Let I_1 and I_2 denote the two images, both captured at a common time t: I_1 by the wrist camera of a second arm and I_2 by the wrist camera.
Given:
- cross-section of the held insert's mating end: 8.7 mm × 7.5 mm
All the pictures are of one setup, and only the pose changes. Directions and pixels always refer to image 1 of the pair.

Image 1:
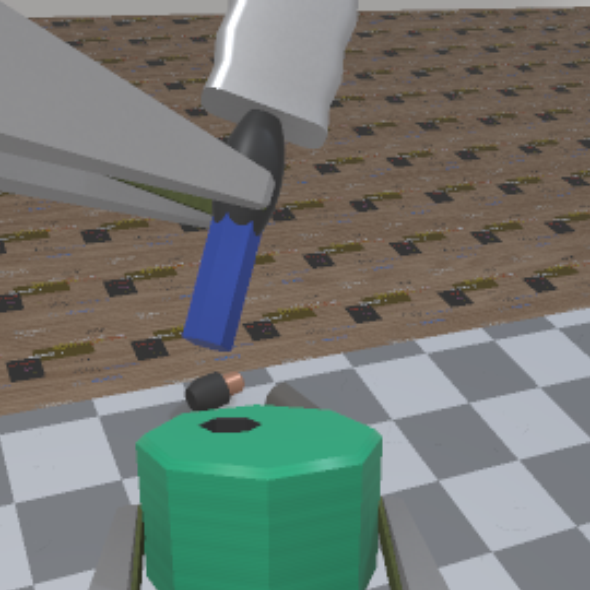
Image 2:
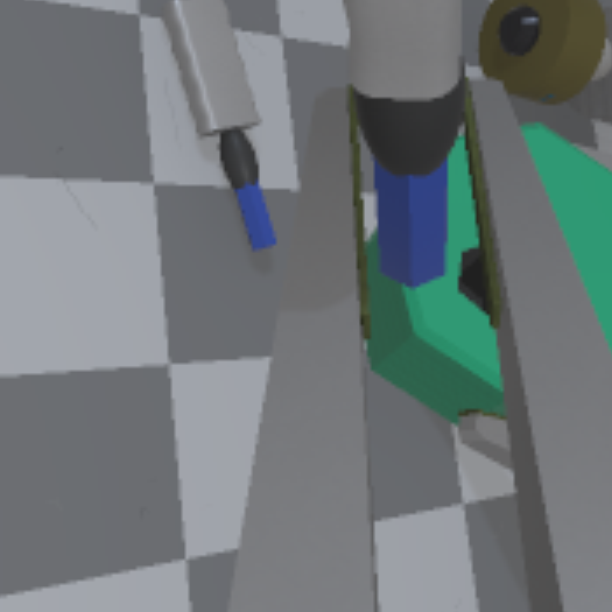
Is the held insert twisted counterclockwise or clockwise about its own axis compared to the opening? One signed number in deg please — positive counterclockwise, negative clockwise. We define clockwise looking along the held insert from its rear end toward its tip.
3

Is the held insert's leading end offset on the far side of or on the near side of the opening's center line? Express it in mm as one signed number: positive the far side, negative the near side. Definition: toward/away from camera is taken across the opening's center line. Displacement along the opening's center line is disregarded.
13.1

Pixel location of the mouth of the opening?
[230, 424]

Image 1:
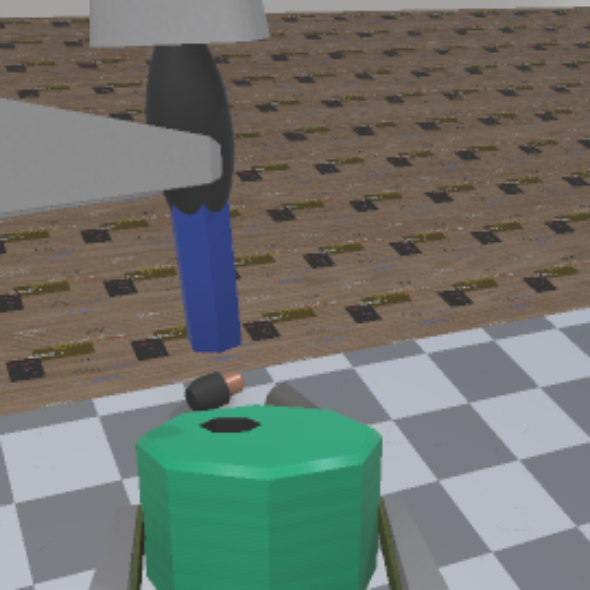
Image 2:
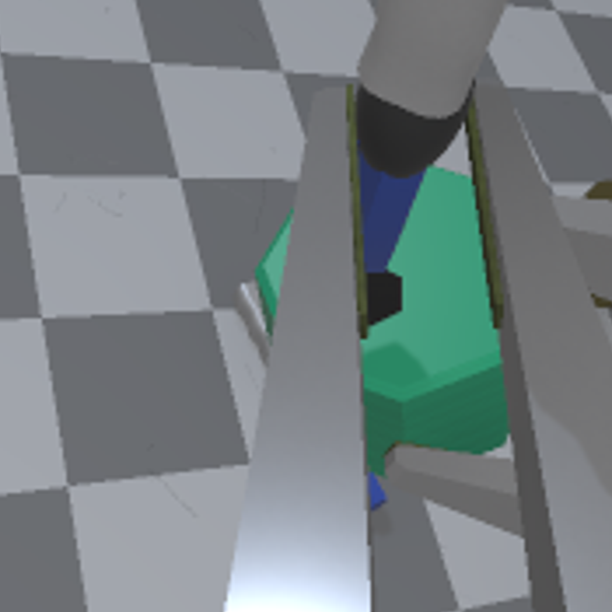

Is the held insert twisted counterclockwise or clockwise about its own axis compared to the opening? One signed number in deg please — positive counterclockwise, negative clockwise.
-20

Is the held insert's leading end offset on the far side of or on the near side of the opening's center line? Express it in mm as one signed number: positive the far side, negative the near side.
-0.1

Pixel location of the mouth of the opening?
[230, 424]

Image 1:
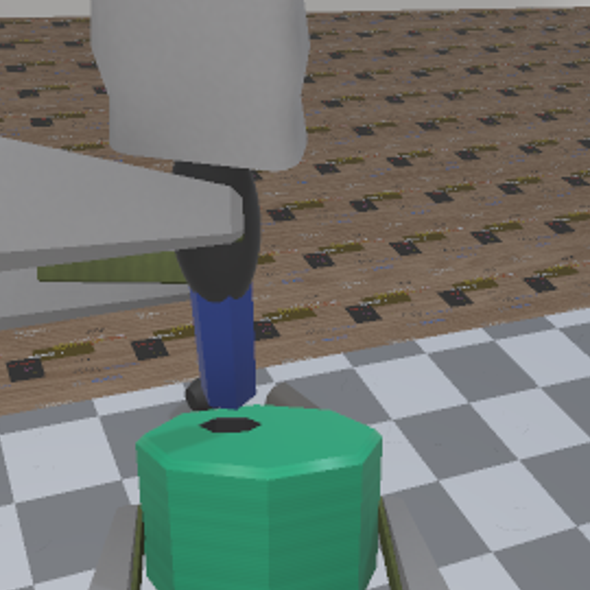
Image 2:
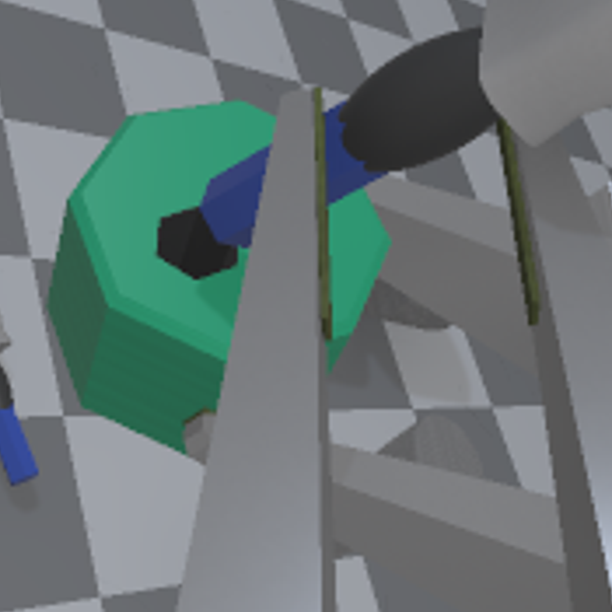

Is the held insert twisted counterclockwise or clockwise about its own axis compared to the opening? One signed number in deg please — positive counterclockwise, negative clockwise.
-15

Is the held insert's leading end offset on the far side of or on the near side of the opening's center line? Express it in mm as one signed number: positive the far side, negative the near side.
-2.0

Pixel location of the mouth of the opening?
[230, 424]

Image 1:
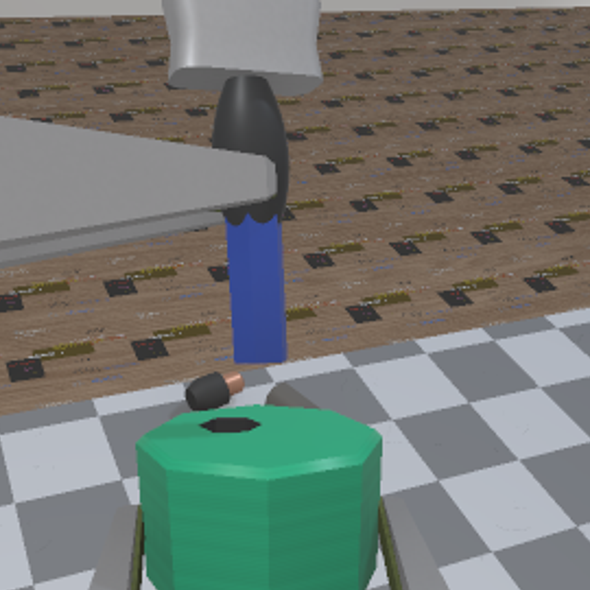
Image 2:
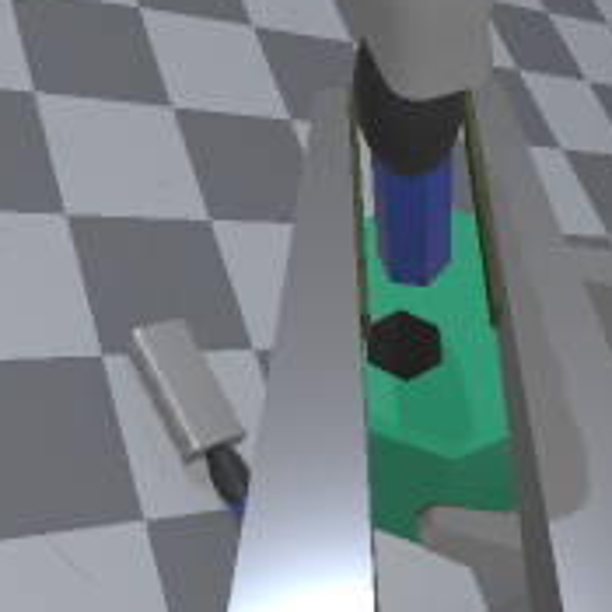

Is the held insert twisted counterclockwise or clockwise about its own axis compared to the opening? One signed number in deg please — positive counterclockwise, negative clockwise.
17

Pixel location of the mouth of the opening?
[230, 424]

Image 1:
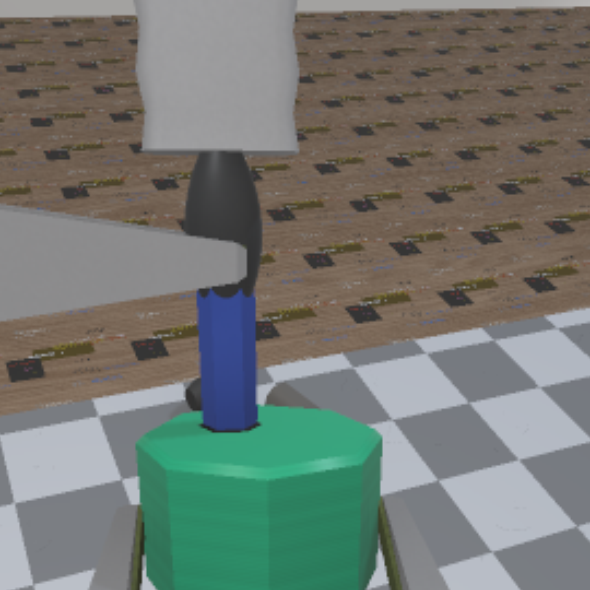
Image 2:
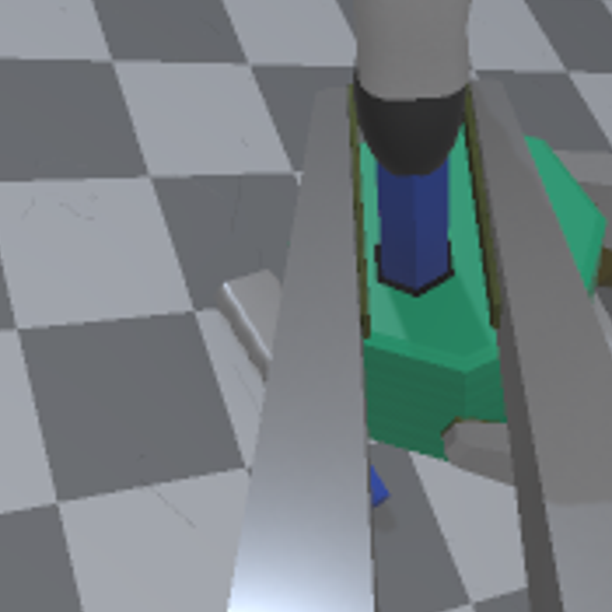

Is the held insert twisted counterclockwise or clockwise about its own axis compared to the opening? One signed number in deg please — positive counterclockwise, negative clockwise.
0

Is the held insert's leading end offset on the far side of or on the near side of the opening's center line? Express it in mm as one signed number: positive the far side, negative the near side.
0.0

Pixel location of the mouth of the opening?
[230, 424]
